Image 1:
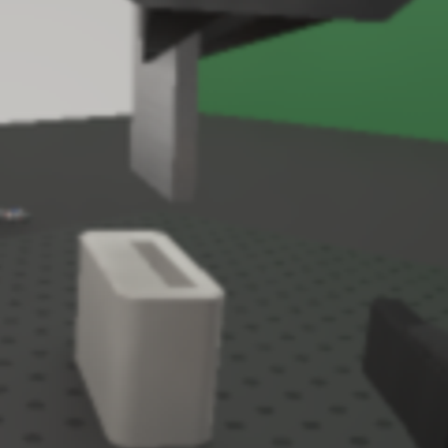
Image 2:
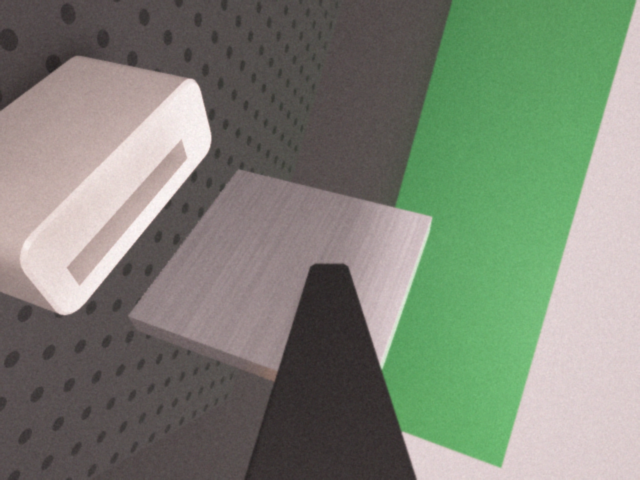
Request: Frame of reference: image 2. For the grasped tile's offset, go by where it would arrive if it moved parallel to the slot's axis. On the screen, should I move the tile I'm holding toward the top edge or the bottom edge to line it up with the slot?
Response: top
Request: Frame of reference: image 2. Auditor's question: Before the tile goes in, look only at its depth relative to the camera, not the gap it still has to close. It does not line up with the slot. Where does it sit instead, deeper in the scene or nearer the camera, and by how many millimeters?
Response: Nearer the camera, 8 mm
